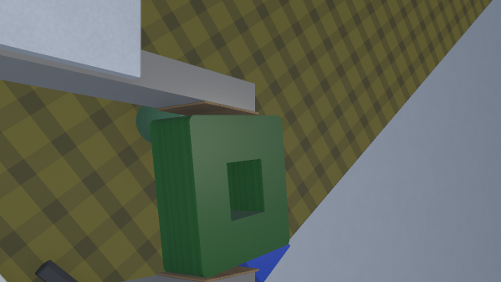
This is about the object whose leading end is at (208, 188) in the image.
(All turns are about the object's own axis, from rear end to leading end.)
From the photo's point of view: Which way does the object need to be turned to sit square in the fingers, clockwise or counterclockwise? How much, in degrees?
clockwise, 7 degrees
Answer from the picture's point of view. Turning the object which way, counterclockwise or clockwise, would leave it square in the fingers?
clockwise
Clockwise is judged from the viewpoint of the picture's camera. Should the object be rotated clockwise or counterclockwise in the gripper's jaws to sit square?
clockwise
